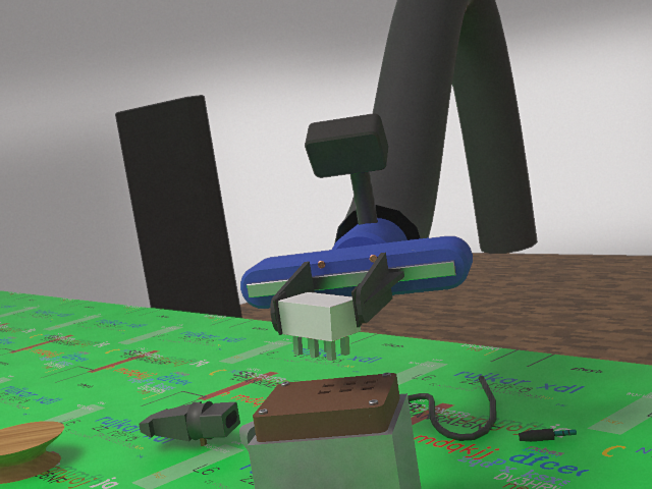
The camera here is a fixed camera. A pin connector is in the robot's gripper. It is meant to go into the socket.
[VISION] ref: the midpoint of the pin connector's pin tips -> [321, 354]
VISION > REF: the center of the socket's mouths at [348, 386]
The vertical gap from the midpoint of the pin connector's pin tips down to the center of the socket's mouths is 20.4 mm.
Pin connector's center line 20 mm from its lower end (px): [319, 318]
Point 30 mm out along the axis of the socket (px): [339, 334]
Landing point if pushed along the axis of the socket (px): [327, 389]
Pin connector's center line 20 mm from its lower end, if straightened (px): [316, 319]
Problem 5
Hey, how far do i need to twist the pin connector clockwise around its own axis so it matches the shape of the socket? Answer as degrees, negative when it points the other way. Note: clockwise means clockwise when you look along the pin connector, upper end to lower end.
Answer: -28
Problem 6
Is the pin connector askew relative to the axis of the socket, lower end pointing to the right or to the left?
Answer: Left
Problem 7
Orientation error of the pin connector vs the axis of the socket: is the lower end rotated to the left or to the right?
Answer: Left
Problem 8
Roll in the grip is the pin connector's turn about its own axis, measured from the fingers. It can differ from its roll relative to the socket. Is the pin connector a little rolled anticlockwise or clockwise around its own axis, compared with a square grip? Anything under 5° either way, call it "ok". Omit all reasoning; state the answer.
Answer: Clockwise
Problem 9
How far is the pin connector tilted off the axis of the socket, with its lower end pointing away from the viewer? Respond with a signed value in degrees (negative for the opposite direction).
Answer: 1
